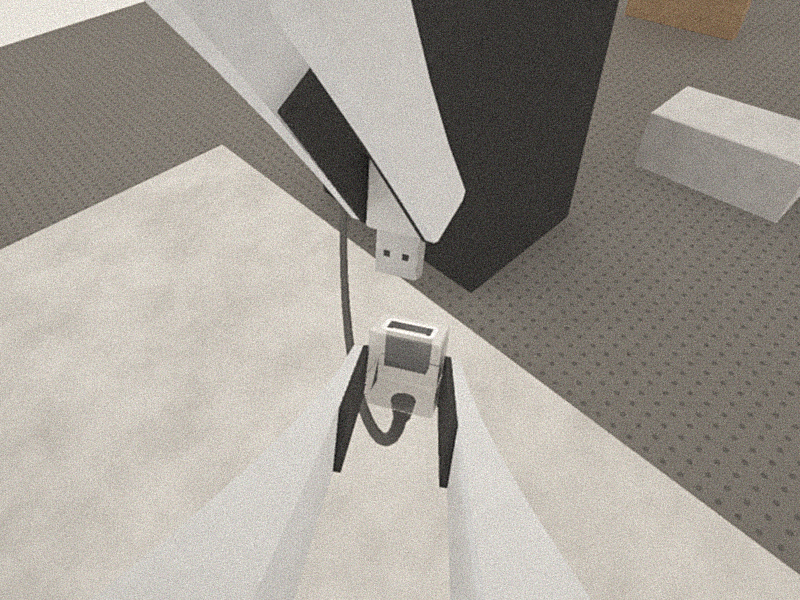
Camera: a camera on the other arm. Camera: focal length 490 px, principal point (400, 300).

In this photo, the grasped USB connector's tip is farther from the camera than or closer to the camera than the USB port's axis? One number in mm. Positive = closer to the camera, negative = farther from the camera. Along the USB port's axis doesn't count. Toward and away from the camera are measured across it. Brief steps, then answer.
Tip at (398, 273), USB port at (410, 328)
Gap along the axis ≈ 15.3 mm
Pushed straight in, it lands at (394, 324)
Its miss has a component of 2.3 px farther from the camera
Scale that way ≈ 1.67 px/mm
Offset = 2.3 / 1.67 = 1.4 mm
=> -1.4

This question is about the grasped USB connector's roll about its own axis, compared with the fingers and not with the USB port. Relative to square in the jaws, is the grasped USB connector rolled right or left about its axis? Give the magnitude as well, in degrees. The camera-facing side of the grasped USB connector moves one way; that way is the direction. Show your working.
Across its tip, its midline runs from (378, 268) to (418, 278)
Square in the fingers, that would run from (381, 266) to (416, 280)
So it's rolled about 13° right
=> right, 13 degrees

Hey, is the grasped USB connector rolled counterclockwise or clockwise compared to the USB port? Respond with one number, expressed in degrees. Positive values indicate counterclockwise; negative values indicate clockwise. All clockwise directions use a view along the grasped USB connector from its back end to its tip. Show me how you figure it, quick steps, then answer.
Across its tip, its midline runs from (378, 268) to (418, 278)
Matched to the USB port, that would run from (376, 269) to (420, 277)
So it's rolled about 9° clockwise
=> -9

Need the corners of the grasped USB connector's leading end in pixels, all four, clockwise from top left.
(374, 270), (382, 265), (422, 275), (415, 281)

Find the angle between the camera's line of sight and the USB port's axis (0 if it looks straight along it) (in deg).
62 degrees

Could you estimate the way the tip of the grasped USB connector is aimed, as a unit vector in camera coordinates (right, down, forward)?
[-0.08, 0.90, 0.42]

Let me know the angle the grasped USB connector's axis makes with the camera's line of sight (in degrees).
68 degrees

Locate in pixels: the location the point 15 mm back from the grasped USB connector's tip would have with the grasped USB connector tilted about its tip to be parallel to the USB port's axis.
(402, 217)

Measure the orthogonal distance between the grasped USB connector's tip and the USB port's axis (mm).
4.8 mm
